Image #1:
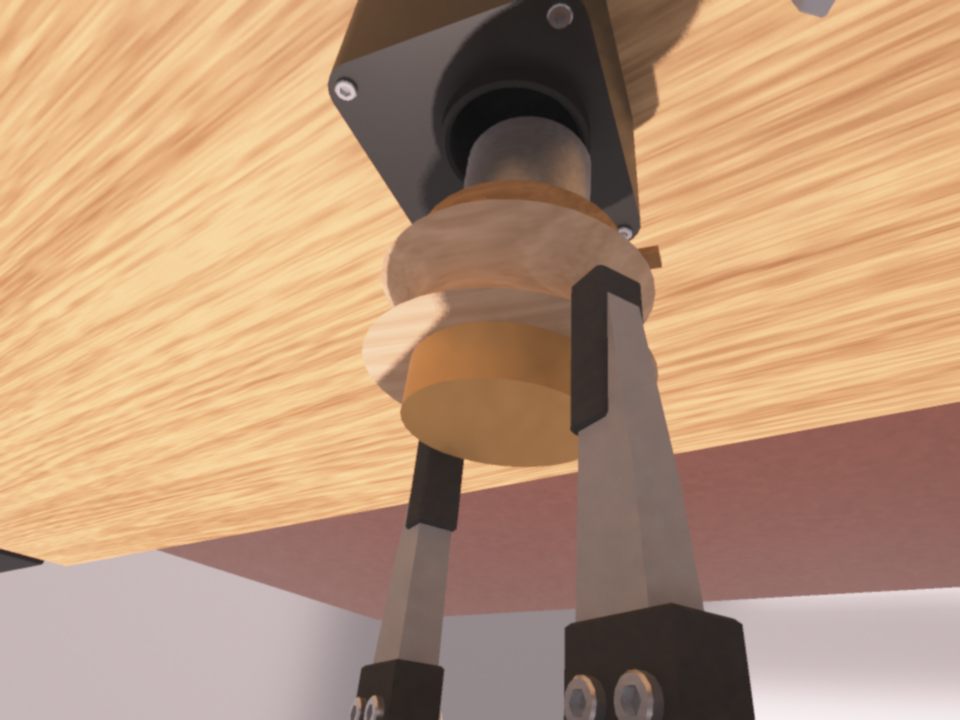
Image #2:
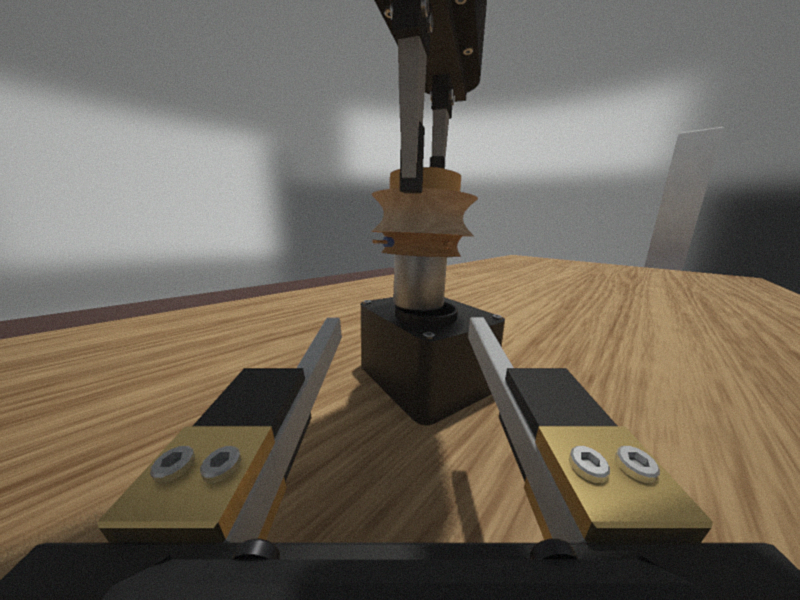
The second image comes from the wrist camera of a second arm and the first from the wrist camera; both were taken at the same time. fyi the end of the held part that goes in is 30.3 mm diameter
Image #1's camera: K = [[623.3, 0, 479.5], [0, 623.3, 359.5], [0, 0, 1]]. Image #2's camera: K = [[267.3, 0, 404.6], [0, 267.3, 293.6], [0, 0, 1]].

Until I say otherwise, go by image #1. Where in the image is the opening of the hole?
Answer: (514, 149)
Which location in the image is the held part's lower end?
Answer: (529, 165)
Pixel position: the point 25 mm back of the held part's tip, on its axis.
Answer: (521, 242)
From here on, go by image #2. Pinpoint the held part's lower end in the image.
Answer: (418, 303)
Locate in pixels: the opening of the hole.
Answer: (426, 306)
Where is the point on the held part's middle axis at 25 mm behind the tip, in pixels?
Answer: (420, 262)
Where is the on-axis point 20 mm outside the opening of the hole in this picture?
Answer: (428, 273)
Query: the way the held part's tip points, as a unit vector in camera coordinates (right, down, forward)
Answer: [-0.05, 0.98, 0.20]
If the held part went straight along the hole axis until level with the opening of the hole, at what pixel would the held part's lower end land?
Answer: (418, 305)
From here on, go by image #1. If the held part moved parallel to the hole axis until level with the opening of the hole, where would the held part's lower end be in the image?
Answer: (529, 163)
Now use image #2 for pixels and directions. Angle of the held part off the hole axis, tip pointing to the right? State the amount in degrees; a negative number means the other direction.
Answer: -1
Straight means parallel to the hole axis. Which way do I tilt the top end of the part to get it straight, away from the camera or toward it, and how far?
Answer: Toward the camera, 3 degrees
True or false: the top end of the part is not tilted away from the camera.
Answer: False
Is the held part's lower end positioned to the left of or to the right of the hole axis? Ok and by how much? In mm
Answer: 5.0 mm left
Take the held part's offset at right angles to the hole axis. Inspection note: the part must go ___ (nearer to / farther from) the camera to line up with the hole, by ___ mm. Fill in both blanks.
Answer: Nearer to, 2.4 mm
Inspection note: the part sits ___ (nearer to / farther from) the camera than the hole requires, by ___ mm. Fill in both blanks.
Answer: Farther from, 2.4 mm
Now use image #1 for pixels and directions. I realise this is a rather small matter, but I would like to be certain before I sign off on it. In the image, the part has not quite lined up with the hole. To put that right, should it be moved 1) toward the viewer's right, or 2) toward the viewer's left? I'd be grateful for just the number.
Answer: 2
